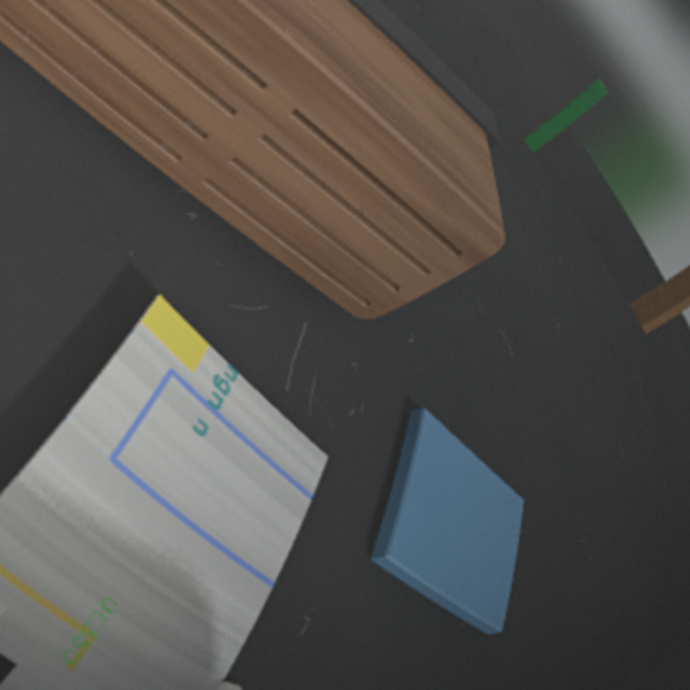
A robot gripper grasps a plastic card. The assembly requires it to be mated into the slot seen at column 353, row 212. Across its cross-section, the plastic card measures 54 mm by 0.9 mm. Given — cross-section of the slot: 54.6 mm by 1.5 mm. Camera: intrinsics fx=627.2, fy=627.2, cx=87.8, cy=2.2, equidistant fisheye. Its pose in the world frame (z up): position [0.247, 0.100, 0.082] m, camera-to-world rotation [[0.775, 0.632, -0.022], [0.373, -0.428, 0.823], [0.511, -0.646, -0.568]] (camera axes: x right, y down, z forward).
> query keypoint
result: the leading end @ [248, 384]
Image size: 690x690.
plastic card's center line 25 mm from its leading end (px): [195, 484]
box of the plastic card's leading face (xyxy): [162, 299, 324, 453]
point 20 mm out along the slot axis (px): [346, 284]
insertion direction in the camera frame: [0.37, -0.43, 0.82]
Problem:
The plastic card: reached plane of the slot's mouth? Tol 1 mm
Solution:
no
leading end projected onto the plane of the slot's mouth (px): [278, 260]
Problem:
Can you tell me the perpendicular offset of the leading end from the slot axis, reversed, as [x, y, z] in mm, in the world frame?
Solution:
[-0.5, 0.0, 23.5]
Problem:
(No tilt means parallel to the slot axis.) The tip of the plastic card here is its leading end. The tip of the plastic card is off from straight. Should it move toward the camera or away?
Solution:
toward
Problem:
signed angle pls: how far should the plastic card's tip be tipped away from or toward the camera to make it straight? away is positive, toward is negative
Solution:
-7°
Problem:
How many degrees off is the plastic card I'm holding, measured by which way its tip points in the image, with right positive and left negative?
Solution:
9°
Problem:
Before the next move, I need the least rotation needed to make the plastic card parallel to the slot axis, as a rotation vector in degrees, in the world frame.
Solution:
[-1, 0, 11]
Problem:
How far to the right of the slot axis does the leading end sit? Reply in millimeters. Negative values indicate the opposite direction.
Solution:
-15.0
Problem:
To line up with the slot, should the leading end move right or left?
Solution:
right
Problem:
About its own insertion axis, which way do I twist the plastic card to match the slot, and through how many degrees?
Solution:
Counterclockwise, through 2 degrees.
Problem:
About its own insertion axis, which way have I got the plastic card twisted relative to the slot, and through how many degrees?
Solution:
Clockwise, through 2 degrees.
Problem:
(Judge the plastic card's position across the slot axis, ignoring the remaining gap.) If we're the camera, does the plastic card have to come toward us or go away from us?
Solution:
toward us
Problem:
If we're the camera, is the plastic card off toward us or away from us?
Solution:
away from us
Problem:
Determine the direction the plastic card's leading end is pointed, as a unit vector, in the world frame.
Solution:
[0.19, 0.98, 0.01]
